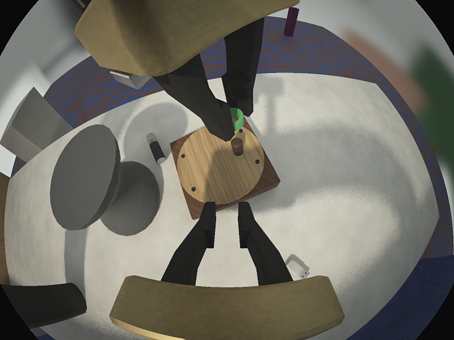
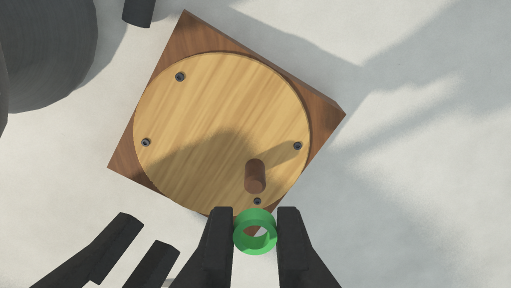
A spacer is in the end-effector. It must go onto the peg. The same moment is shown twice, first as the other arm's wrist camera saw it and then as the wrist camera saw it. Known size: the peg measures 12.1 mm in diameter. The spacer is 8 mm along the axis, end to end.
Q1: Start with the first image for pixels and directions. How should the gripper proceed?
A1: It's lined up and straight, so push it straight on.

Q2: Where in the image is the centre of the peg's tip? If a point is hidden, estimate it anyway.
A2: [236, 141]

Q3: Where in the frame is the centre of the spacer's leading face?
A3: [232, 122]

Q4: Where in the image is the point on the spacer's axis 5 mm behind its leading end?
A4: [232, 118]

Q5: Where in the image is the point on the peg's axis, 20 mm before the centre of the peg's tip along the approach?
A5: [234, 130]

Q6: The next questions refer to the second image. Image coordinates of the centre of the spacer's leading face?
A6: [254, 225]

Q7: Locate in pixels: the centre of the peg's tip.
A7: [254, 186]

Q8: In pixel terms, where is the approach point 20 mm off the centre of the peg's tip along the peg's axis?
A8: [254, 208]

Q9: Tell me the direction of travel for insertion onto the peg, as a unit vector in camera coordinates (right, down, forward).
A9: [0.00, -0.39, 0.92]

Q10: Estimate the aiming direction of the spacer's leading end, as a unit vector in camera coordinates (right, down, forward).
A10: [0.00, -0.39, 0.92]

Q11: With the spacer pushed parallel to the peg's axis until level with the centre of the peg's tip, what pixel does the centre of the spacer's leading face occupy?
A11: [254, 186]

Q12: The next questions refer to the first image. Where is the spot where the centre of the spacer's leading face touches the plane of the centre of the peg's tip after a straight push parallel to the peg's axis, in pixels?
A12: [236, 141]
